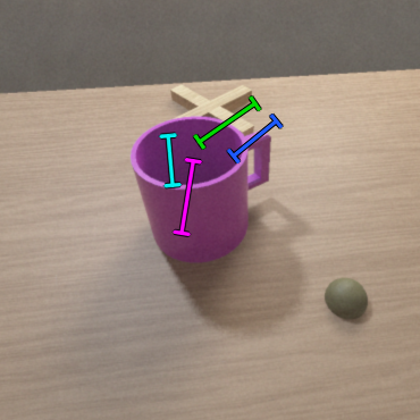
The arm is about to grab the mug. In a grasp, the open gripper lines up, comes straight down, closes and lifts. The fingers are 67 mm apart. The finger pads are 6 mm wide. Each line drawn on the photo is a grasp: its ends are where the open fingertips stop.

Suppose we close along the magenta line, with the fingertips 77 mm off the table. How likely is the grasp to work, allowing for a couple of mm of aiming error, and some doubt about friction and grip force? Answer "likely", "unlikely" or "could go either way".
likely
